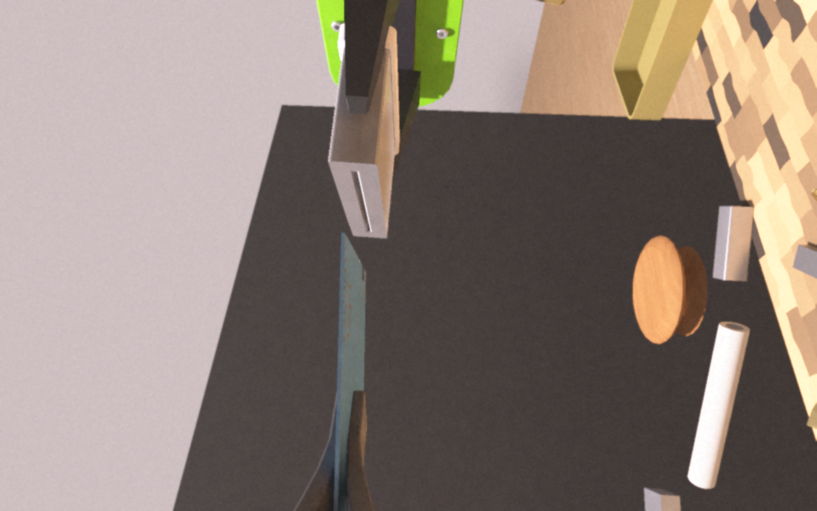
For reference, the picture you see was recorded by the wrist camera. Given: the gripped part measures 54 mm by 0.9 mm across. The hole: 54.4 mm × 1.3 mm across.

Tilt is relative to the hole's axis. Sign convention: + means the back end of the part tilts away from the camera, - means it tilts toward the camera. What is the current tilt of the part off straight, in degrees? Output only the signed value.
+3
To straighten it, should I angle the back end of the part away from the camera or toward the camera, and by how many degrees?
Toward the camera, 3 degrees
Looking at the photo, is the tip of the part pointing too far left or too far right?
It's pointing too far left.
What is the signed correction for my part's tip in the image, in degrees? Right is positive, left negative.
5°
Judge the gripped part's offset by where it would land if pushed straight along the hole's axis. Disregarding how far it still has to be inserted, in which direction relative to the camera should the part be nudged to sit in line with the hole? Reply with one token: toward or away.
away
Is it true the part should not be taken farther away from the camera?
No
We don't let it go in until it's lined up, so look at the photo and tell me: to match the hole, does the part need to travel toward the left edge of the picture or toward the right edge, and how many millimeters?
Toward the right edge, 0.6 mm
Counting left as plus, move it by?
-0.6 mm
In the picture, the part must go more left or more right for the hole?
More right
